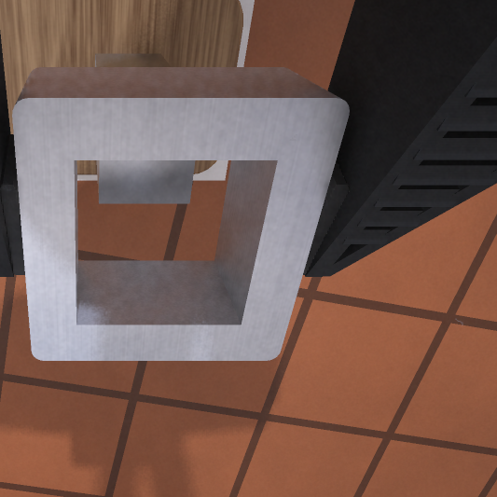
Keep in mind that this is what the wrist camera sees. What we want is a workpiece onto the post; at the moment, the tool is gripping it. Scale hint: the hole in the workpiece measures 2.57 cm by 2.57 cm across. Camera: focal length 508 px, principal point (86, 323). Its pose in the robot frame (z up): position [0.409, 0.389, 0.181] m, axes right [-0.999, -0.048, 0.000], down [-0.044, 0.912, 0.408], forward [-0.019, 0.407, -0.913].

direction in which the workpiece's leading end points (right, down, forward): [0.00, -0.59, 0.81]
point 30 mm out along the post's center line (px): (166, 220)
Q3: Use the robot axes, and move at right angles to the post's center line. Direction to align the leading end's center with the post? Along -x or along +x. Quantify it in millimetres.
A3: -x, 1.0 mm
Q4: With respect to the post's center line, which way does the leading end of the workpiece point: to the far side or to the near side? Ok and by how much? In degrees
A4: 0°
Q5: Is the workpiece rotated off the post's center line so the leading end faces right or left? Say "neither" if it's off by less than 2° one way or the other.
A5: neither
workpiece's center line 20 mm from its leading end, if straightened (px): (166, 249)
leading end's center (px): (151, 195)
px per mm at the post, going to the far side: 4.8
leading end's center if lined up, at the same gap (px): (157, 192)
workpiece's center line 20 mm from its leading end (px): (166, 249)
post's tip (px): (147, 158)
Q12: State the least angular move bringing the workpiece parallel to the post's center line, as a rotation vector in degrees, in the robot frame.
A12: [0, 0, 0]
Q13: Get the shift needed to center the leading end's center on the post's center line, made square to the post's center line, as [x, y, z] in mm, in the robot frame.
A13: [-1.0, -0.6, 0.1]
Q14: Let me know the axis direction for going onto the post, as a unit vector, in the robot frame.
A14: [0.01, -0.20, -0.98]
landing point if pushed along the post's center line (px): (142, 161)
